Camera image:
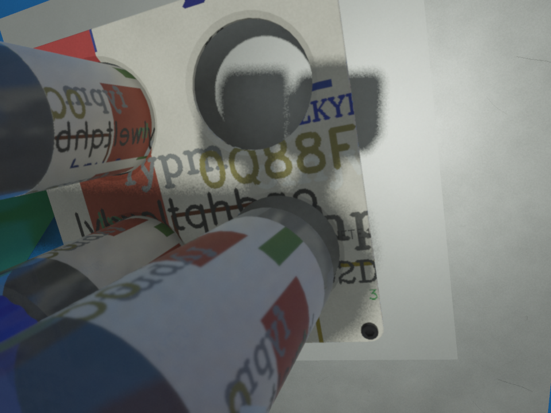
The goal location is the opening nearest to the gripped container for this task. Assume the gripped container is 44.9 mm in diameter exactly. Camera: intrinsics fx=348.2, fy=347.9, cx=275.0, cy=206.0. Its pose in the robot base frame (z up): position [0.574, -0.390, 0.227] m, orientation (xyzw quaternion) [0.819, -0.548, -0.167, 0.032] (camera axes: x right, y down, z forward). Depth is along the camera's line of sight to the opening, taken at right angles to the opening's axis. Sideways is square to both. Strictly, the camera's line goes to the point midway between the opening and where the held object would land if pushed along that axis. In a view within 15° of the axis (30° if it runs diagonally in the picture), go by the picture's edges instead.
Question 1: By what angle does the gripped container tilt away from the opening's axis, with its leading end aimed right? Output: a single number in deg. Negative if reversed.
7

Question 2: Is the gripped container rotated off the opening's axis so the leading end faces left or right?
right

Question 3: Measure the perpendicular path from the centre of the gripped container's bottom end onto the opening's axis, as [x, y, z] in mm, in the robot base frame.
[0.1, 0.6, 0.0]

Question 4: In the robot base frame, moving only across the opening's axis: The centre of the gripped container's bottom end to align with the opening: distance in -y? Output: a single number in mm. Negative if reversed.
-1

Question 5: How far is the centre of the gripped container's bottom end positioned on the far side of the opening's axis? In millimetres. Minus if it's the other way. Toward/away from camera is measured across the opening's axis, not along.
0

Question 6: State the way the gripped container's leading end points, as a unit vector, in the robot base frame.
[0.06, -0.14, -0.99]

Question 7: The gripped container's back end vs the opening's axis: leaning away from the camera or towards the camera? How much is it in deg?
5° away

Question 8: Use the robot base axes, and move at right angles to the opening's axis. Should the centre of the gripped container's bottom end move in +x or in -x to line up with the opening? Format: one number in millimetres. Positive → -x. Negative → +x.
0

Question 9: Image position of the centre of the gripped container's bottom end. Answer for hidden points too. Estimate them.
x=274, y=265

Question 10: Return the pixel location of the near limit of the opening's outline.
x=309, y=205

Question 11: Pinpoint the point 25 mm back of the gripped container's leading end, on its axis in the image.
x=243, y=296

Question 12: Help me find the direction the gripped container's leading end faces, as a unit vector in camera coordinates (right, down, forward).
[0.38, -0.23, 0.90]

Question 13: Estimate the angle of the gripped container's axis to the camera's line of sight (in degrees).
32

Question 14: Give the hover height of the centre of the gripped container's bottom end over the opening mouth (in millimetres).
12

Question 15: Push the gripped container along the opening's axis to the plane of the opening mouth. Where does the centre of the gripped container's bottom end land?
x=281, y=254

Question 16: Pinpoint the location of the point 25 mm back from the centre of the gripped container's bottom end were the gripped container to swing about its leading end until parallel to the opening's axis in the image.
x=255, y=298
